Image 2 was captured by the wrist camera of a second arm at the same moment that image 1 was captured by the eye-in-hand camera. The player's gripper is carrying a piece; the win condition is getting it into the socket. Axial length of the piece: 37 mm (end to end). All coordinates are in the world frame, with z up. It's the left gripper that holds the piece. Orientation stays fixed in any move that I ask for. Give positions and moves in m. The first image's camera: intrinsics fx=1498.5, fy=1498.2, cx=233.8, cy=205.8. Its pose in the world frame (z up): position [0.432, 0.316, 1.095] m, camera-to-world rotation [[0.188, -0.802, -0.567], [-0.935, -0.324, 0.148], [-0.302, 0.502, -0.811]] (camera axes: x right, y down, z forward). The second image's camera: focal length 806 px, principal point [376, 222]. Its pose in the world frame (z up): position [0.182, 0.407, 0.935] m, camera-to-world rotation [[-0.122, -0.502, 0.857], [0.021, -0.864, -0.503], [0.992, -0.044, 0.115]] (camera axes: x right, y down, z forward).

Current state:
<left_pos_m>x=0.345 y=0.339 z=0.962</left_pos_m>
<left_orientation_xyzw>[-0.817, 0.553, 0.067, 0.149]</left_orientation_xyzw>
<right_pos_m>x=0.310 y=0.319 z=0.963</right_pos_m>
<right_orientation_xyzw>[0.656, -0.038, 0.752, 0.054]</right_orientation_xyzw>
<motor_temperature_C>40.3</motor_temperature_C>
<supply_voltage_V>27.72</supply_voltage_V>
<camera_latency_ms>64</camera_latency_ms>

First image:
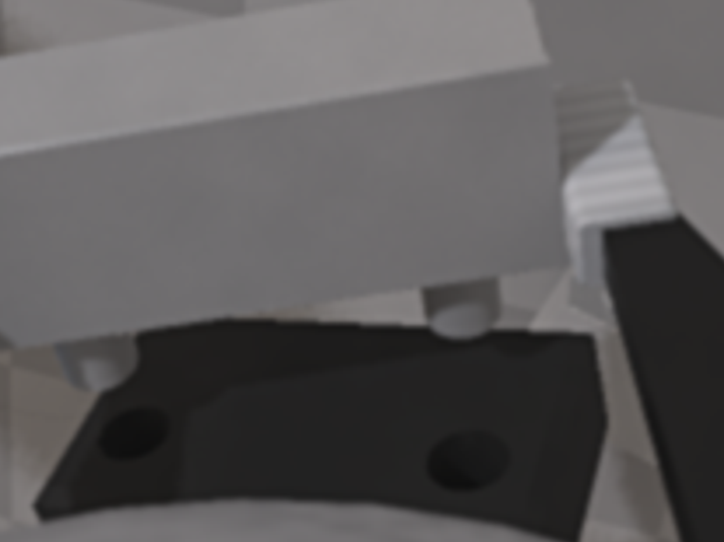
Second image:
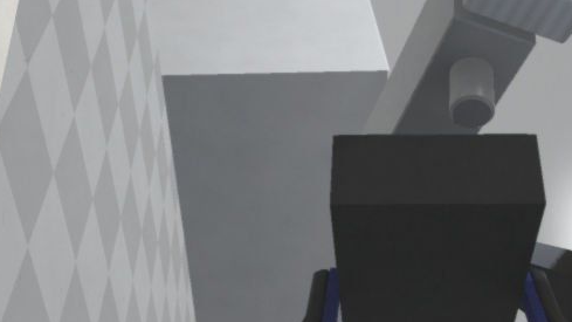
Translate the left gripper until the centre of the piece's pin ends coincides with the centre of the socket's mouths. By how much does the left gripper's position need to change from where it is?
x=-0.010 y=-0.005 z=0.004
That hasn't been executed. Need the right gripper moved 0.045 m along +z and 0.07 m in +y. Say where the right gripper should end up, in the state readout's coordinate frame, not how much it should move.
x=0.310 y=0.389 z=1.008
